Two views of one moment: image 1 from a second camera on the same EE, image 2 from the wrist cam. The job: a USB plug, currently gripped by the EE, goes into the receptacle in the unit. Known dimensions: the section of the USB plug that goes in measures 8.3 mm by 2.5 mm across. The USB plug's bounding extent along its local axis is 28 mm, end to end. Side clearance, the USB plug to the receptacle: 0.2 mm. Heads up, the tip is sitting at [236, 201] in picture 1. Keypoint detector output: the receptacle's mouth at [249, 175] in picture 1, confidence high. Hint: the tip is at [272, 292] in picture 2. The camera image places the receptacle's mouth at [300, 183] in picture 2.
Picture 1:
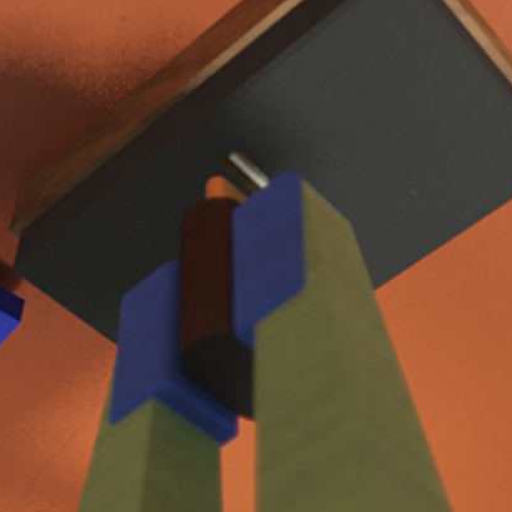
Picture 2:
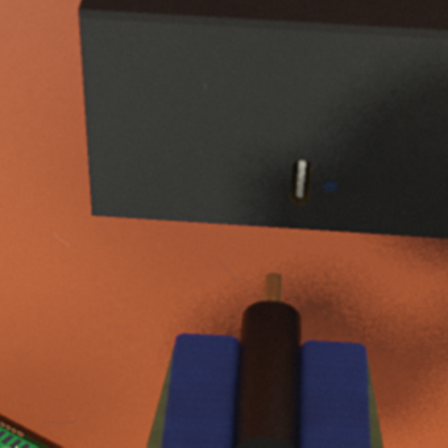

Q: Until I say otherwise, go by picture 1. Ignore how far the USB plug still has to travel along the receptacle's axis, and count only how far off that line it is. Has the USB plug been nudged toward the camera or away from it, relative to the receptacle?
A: Toward it
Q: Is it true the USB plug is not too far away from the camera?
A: Yes
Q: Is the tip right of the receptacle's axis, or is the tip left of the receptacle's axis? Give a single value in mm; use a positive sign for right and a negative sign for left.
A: -1.7
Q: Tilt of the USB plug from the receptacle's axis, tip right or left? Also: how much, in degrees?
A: 0 deg
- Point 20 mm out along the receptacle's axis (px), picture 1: [255, 277]
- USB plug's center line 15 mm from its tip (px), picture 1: [239, 289]
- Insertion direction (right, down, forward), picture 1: [-0.07, -0.64, 0.77]
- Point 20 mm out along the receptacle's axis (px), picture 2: [298, 286]
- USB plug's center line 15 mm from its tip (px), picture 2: [268, 382]
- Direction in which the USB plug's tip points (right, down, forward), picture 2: [0.07, -0.59, 0.80]
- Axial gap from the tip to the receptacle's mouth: 15.3 mm
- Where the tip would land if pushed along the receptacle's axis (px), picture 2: [276, 215]
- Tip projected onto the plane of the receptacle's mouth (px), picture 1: [233, 128]
